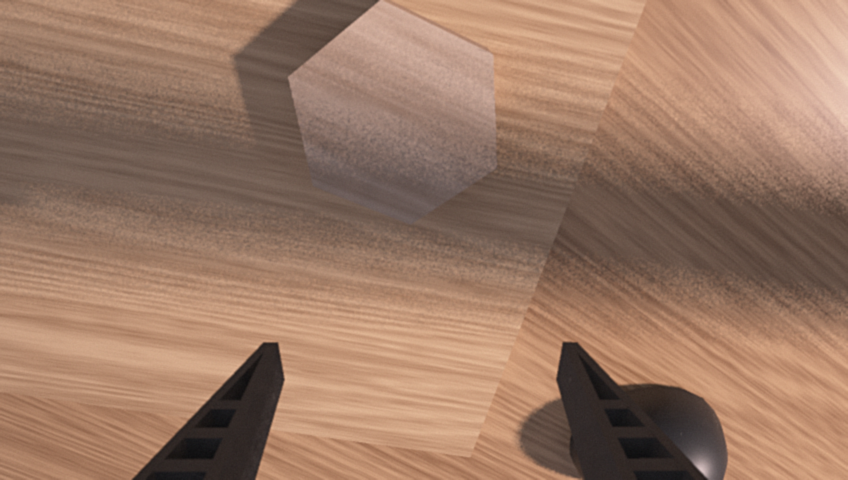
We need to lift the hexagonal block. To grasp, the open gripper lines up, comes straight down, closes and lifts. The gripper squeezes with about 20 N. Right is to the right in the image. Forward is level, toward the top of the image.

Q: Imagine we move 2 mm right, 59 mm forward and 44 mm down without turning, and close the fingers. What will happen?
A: The fingers miss it, and close on air.

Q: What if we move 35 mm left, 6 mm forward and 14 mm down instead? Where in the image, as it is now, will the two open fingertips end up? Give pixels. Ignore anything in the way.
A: (157, 306) and (415, 306)

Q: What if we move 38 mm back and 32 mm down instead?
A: (320, 381) and (521, 381)

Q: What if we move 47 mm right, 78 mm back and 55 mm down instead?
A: (452, 410) and (614, 410)

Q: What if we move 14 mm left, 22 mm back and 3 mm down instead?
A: (245, 415) and (496, 415)

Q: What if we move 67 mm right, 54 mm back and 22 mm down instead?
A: (518, 436) and (720, 436)

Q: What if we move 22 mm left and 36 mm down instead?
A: (239, 279) and (459, 279)
